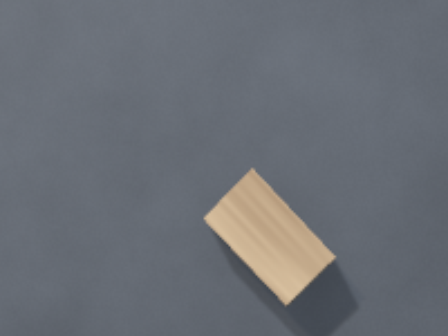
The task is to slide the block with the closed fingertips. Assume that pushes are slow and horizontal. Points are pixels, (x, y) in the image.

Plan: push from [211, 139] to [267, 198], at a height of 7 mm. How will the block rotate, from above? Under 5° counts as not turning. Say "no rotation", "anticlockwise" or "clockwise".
clockwise
